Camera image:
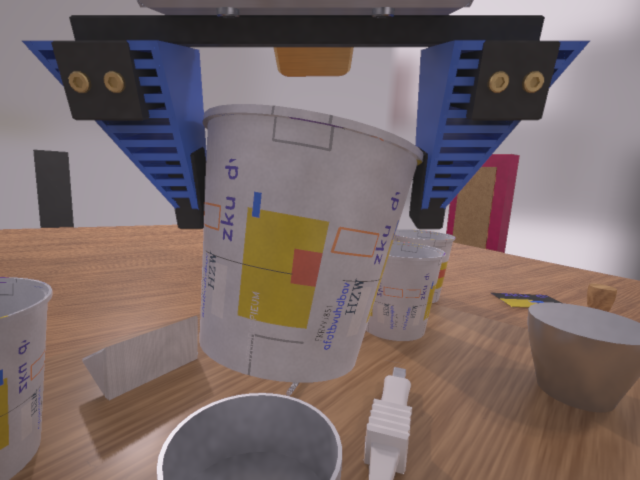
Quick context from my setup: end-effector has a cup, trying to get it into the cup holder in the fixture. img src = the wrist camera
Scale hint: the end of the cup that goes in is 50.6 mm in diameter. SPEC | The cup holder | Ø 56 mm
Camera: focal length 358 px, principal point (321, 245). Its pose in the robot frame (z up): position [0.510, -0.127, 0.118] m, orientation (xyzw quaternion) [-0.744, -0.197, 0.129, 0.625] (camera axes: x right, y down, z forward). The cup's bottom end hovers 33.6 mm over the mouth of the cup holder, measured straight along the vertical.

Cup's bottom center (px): (279, 345)
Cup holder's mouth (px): (254, 445)
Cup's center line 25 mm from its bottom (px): (292, 271)
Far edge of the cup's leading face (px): (277, 321)
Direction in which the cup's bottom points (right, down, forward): [-0.18, 0.98, 0.07]
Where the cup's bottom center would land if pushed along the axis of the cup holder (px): (276, 435)
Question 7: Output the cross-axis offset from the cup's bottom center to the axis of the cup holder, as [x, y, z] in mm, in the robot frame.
[-3.8, -7.7, 0.0]
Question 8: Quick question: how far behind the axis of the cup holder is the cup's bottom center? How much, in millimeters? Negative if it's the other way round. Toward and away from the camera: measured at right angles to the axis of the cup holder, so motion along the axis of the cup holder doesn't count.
+4.2
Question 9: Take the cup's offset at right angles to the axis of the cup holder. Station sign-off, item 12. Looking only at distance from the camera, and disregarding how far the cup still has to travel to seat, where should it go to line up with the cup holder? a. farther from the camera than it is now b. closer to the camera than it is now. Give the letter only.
b
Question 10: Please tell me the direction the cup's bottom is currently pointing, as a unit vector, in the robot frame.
[-0.06, -0.16, -0.99]
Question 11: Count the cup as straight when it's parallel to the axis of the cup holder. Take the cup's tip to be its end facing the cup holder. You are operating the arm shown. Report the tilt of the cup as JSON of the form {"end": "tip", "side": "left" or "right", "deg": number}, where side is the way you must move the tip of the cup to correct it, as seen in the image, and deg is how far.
{"end": "tip", "side": "right", "deg": 8}
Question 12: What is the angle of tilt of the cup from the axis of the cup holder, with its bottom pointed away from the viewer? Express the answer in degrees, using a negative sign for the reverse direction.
-5
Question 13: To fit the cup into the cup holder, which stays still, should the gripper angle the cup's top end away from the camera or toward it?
Angle the top end 5 degrees toward the camera.
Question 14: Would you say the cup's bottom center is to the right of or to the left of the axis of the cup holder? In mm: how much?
7.5 mm right
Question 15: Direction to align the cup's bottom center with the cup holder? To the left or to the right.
Left
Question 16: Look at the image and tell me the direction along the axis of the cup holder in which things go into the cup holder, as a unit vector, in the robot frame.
[0.00, 0.00, -1.00]
